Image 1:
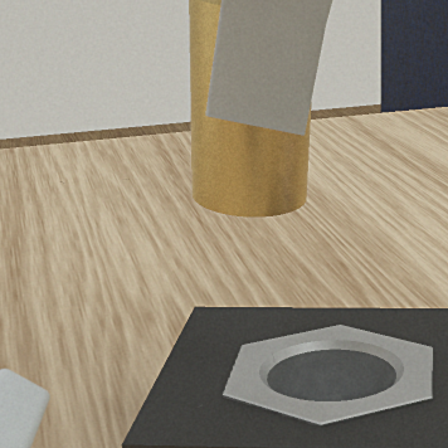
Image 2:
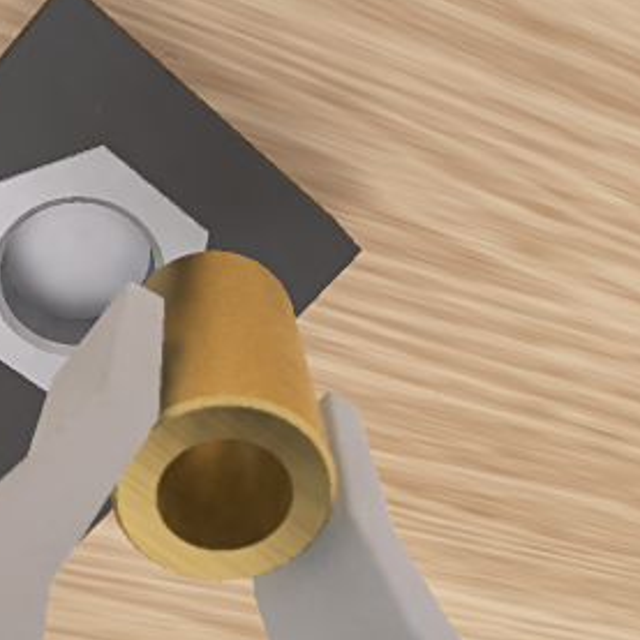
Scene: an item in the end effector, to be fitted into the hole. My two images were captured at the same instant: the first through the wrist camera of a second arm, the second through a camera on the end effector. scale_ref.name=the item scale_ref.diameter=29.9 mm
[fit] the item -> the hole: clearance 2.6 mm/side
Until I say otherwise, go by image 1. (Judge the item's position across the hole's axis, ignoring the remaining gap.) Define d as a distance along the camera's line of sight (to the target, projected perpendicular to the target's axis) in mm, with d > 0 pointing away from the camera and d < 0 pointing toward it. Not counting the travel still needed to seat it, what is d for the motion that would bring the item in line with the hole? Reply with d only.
-15.3
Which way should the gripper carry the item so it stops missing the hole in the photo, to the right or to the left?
It should carry it to the right.
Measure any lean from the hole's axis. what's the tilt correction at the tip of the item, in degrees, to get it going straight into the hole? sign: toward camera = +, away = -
+5°
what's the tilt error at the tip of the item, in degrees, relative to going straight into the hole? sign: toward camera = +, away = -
-5°
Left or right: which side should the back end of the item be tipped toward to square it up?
Left
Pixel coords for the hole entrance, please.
(331, 369)
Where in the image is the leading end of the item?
(249, 195)
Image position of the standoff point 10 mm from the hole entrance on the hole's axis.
(330, 334)
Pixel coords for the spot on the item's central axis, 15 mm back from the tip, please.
(250, 137)
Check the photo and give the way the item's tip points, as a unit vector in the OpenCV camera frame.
[-0.06, 0.81, 0.59]
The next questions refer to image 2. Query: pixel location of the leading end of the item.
(212, 326)
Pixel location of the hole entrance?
(79, 279)
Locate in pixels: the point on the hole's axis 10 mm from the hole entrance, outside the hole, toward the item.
(79, 297)
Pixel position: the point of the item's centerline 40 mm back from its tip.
(221, 455)
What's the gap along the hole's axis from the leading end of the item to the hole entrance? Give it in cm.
4.36 cm
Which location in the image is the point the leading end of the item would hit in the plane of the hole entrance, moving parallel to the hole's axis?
(182, 243)
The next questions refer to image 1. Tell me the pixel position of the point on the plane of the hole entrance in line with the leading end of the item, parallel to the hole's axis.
(259, 349)
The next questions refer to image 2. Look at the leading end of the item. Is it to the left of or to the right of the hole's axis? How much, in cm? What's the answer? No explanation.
Right, 2.45 cm
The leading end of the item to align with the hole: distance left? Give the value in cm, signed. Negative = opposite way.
2.45
